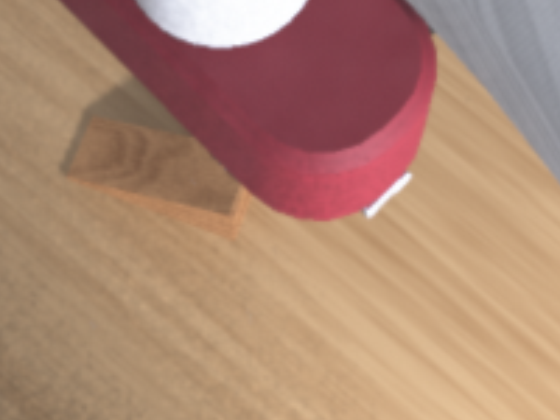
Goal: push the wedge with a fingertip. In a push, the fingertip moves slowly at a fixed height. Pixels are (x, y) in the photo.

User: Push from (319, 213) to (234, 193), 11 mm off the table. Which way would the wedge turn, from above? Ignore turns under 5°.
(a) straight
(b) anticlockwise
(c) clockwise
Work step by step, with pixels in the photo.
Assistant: In the photo, it goes mostly left.
The center of mass is at (185, 179).
The push's line passes through the center of mass.
Pushing left, through the center of mass, slides it with almost no turn.
Answer: a
